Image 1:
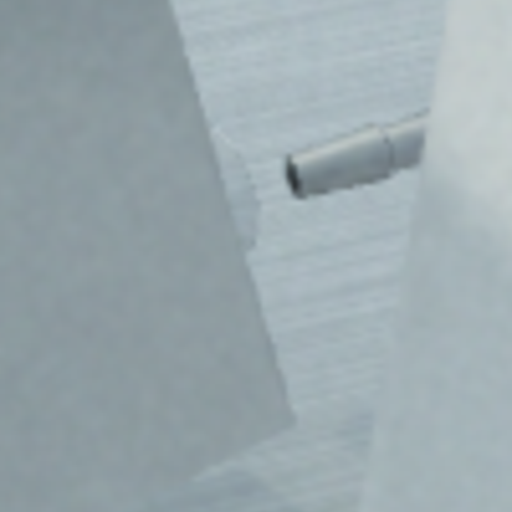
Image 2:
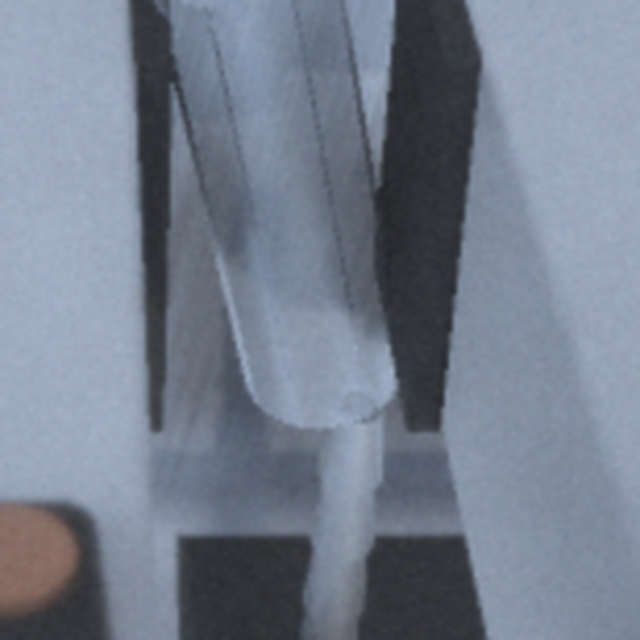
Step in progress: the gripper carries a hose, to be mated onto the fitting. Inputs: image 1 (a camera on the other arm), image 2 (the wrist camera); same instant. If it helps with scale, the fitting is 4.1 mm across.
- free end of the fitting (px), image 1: (292, 177)
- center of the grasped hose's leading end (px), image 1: (220, 188)
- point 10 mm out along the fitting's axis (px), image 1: (154, 219)
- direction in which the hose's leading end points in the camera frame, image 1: [0.76, -0.30, 0.57]
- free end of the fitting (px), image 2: (358, 403)
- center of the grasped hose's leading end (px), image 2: (324, 367)
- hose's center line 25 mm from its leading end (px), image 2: (262, 60)
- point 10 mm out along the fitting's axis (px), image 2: (372, 291)
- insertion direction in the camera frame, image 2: [0.00, 0.76, 0.65]
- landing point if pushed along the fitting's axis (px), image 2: (317, 434)
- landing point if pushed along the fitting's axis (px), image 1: (305, 162)
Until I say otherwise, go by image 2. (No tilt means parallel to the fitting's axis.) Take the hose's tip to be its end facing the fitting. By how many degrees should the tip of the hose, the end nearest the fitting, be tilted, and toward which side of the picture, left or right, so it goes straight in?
11.2° to the left
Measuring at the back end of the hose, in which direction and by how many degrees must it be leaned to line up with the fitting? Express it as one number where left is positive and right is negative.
-11.2°
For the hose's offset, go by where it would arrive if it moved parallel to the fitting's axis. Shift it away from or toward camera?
Away
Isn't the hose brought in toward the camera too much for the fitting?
Yes
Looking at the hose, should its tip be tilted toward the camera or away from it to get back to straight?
toward
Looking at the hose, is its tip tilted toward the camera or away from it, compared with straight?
away
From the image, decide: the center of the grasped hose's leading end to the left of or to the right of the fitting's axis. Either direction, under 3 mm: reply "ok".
ok
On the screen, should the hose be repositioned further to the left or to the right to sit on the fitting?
It should be repositioned further to the right.
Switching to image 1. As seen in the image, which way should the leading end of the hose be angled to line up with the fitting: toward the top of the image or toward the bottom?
bottom
